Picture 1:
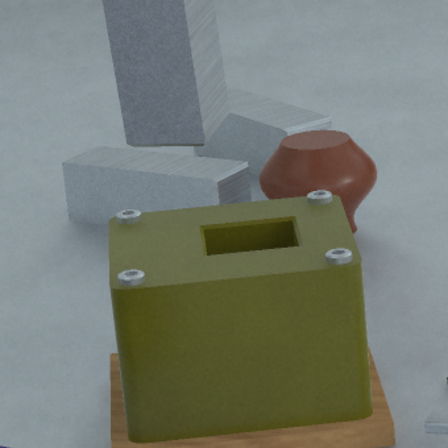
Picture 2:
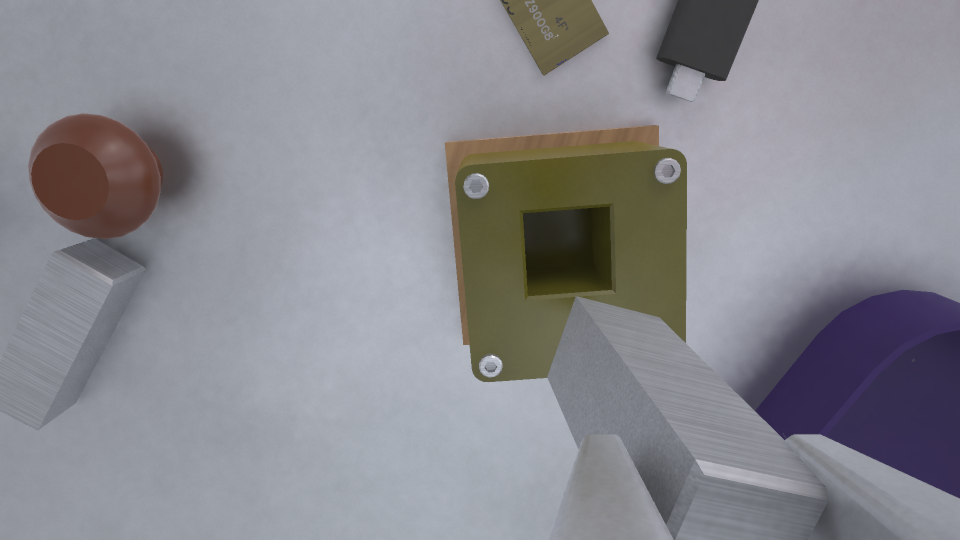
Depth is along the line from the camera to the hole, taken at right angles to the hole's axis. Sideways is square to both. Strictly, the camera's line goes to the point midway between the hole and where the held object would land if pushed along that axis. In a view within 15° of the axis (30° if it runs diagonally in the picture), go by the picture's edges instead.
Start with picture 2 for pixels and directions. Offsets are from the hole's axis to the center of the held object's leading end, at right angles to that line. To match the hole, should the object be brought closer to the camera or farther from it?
Closer
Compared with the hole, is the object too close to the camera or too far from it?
Too far
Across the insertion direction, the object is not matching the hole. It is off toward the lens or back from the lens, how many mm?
Back from the lens, 14.9 mm.
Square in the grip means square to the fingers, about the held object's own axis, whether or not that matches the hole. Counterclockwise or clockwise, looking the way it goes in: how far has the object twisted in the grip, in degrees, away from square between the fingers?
clockwise, 17 degrees
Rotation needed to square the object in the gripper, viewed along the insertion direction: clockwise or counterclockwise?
Counterclockwise
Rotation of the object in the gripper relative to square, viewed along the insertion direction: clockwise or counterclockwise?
Clockwise
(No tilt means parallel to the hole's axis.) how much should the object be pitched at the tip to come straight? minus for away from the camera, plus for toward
-5°
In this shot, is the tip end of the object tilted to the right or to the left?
It's tilted to the left.
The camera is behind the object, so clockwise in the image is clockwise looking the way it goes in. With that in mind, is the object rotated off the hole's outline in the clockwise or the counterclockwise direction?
It's rotated off in the clockwise direction.
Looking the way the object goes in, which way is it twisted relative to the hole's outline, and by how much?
Clockwise, 21°
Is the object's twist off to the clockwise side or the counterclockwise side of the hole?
clockwise
